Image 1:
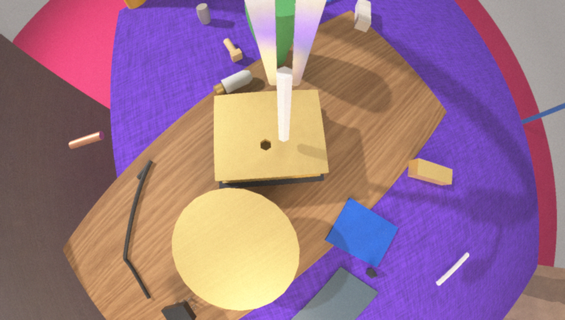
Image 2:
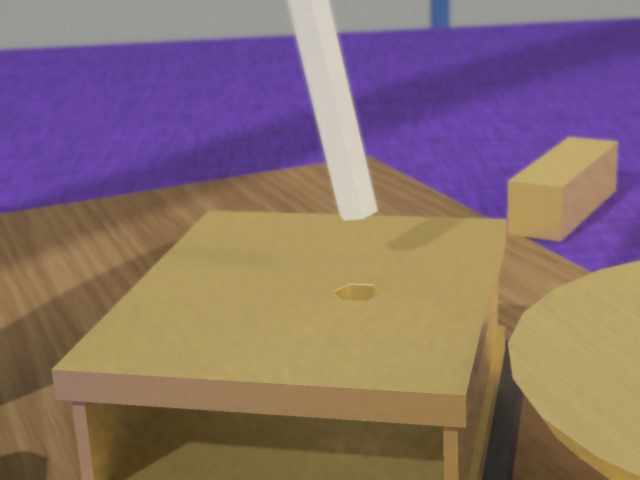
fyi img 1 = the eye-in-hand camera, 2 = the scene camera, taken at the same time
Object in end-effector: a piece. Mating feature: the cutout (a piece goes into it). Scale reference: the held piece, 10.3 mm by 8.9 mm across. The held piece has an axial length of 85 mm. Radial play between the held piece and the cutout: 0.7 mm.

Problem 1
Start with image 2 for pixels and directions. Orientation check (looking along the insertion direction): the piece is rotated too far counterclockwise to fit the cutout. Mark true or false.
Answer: False

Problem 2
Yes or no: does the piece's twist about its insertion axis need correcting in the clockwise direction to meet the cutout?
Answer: No

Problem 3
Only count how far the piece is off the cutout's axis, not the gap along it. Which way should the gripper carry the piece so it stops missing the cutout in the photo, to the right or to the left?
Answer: It should carry it to the left.

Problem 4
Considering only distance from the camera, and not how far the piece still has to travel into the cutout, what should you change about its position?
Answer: Move it closer to the camera

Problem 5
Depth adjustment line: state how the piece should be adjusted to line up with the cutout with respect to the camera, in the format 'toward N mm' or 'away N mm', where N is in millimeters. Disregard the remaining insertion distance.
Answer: toward 16.9 mm

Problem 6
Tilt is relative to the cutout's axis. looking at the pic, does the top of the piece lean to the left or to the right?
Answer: left

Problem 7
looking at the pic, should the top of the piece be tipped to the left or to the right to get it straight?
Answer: right
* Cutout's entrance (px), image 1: (265, 144)
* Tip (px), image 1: (283, 137)
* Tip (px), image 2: (358, 213)
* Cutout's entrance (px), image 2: (357, 292)
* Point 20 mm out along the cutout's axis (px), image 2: (355, 214)
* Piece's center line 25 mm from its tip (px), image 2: (336, 121)
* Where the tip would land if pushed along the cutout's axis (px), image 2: (360, 267)
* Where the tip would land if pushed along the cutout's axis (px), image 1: (282, 141)

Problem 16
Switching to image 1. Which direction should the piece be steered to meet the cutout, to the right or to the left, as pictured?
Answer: It should be steered to the left.

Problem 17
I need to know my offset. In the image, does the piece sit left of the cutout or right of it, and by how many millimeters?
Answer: Right of it, 16.5 mm

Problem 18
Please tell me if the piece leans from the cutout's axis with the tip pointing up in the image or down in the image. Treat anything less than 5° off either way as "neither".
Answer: Down

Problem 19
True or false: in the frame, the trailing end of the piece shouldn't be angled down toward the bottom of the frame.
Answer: False
